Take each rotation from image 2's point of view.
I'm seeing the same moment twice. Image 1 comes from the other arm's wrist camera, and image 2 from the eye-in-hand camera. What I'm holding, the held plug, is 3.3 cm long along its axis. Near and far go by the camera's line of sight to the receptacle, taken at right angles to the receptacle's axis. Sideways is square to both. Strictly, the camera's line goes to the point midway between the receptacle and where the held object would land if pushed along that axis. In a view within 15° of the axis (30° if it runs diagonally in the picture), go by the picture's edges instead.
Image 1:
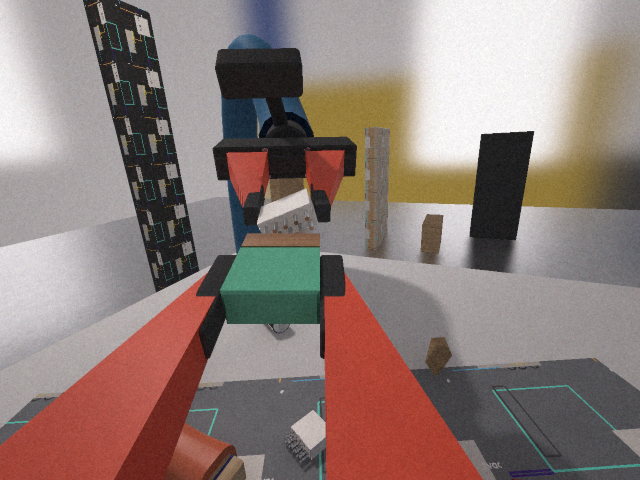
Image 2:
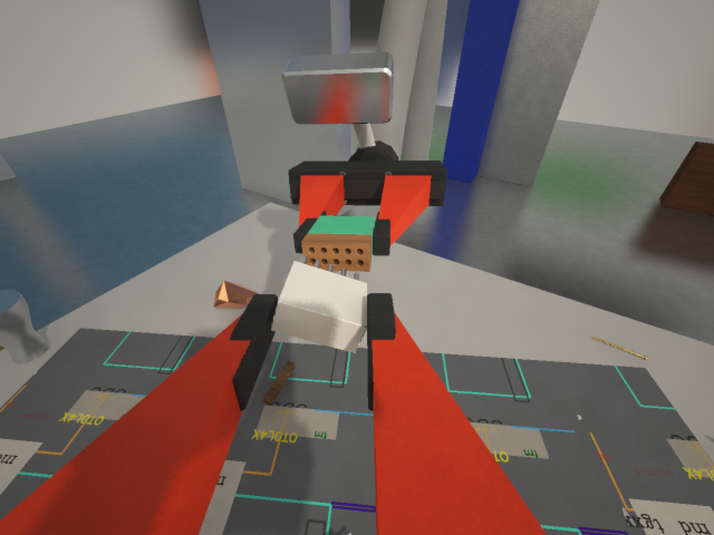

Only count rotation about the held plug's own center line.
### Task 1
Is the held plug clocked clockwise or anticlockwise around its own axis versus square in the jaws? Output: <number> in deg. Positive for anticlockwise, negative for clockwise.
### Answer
-21
